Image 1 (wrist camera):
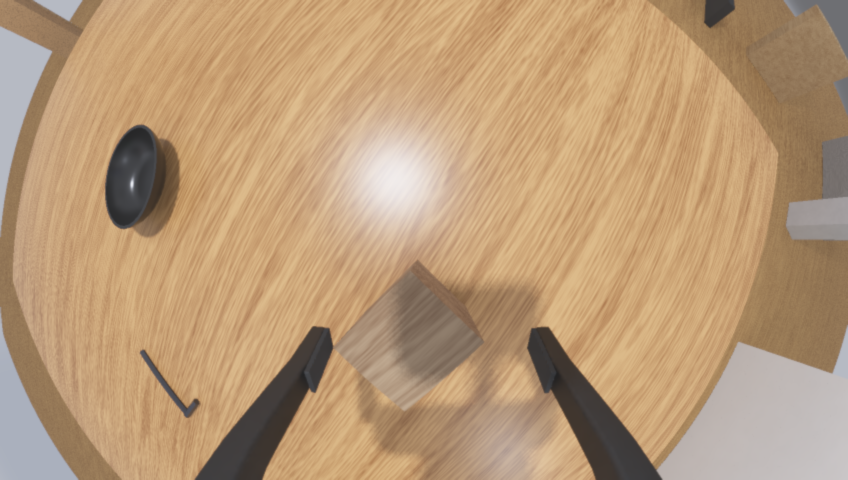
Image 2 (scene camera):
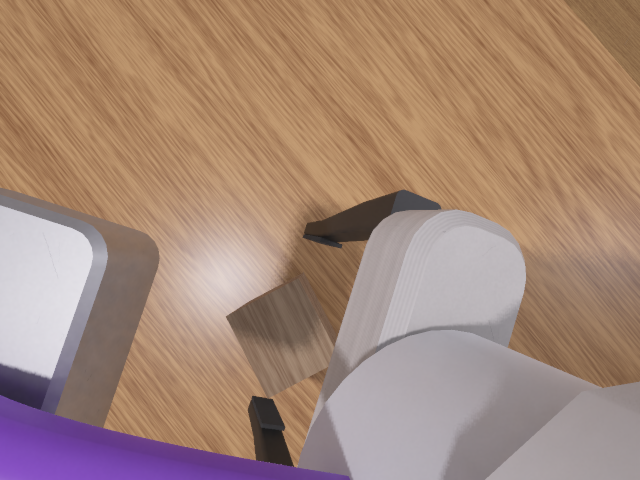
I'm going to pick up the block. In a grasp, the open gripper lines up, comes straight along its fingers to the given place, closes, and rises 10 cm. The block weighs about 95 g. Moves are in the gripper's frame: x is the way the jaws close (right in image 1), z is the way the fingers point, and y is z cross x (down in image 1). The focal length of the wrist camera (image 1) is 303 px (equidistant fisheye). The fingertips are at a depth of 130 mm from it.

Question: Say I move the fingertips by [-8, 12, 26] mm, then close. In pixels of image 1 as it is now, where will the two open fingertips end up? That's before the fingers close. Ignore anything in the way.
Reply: [333, 324] and [498, 326]

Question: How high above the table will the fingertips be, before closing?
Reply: 36 mm

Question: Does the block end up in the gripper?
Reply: Yes.
